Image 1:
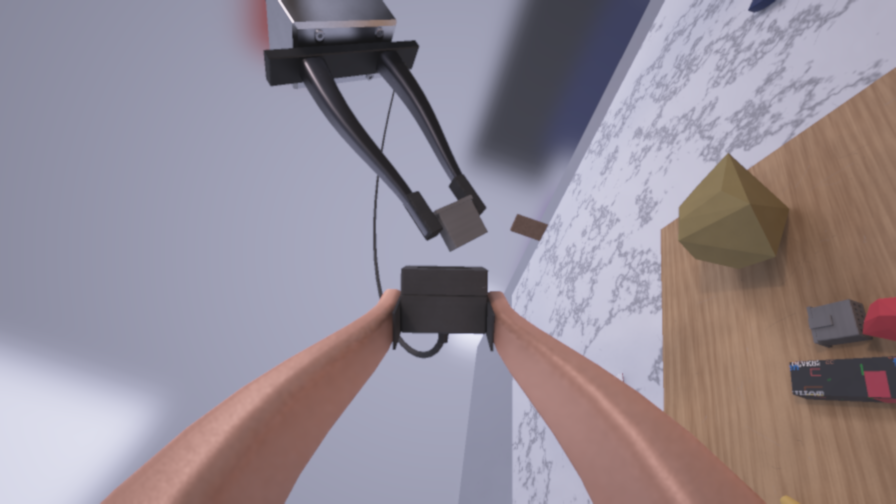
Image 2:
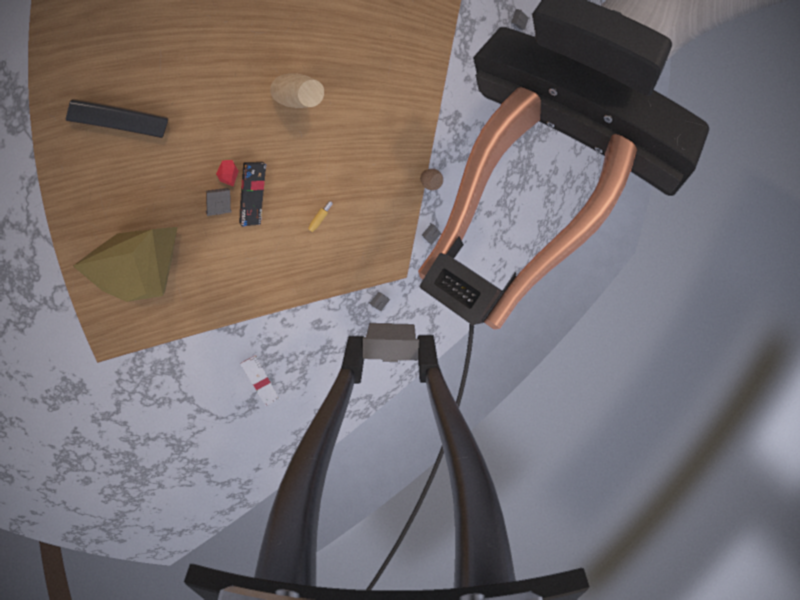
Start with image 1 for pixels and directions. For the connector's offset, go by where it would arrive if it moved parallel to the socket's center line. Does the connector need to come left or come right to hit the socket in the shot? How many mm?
Left, 11 mm

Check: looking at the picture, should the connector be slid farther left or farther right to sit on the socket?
Farther left

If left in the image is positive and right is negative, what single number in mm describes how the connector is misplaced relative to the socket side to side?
-11 mm

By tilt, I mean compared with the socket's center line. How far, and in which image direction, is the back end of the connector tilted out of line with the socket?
29° to the left

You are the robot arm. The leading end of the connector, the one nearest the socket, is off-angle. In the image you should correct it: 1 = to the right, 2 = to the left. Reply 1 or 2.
2

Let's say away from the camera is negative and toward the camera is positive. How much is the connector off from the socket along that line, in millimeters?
-33 mm

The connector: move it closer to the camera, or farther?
Closer
